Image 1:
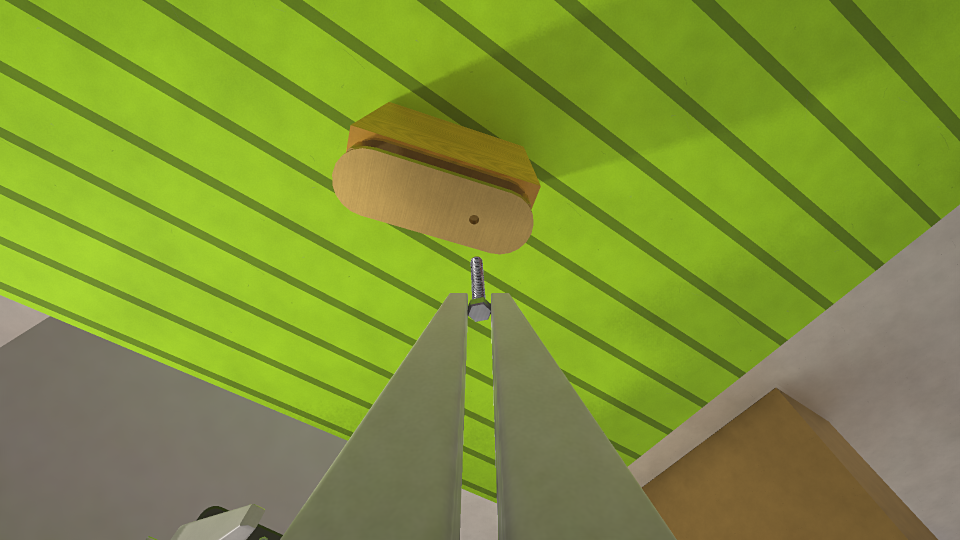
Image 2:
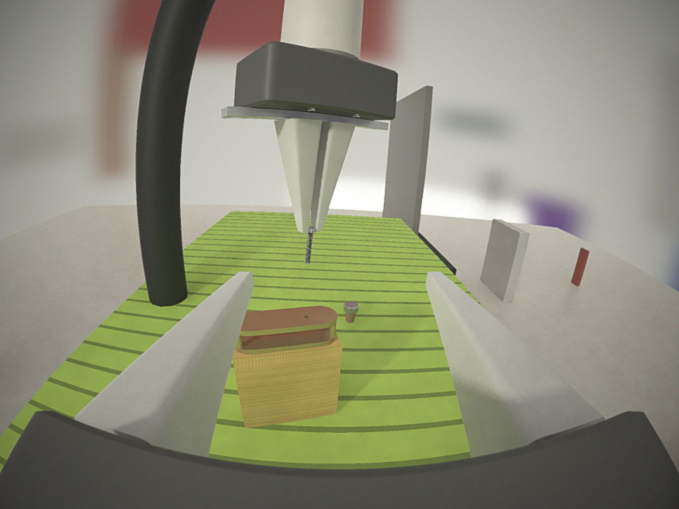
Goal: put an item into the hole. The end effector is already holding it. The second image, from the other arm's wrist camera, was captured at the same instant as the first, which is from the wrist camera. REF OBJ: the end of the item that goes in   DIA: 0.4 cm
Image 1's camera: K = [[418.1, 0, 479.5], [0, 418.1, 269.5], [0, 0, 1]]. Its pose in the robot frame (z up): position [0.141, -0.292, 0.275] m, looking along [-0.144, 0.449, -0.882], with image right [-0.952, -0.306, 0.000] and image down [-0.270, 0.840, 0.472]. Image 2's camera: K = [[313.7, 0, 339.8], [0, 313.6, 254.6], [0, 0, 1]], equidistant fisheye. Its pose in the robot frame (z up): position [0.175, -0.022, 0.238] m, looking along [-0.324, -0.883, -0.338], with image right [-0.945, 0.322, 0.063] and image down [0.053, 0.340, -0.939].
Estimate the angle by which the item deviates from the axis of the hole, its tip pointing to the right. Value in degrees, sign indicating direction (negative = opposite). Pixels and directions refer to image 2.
-3.9
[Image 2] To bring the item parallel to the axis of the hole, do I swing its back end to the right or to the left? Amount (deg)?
Left, 3.9°
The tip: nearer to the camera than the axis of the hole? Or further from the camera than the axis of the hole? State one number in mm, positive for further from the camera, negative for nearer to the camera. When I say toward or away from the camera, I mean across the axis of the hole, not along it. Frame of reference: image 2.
+3.1
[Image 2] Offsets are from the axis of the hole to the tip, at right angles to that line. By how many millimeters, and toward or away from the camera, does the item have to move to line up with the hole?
3.1 mm toward the camera.
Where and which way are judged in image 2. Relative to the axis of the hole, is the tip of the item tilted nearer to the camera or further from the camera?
Further
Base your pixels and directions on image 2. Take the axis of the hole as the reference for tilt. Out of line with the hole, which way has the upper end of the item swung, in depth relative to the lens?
Toward the lens
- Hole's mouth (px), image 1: (474, 219)
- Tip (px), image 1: (476, 261)
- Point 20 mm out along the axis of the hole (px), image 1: (473, 238)
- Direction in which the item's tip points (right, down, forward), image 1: [-0.04, -0.53, 0.85]
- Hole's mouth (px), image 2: (306, 316)
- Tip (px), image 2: (307, 263)
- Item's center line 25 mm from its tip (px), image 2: (310, 231)
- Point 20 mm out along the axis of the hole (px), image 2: (307, 294)
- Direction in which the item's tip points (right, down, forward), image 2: [-0.13, 0.92, 0.37]
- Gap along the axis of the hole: 44.5 mm
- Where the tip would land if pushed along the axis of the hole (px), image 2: (306, 314)
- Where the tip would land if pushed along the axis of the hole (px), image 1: (477, 213)
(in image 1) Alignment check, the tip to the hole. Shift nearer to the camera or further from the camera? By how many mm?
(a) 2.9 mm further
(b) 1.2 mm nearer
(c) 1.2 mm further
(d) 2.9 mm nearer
a
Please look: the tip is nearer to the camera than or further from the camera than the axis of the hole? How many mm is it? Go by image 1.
Nearer, 2.9 mm
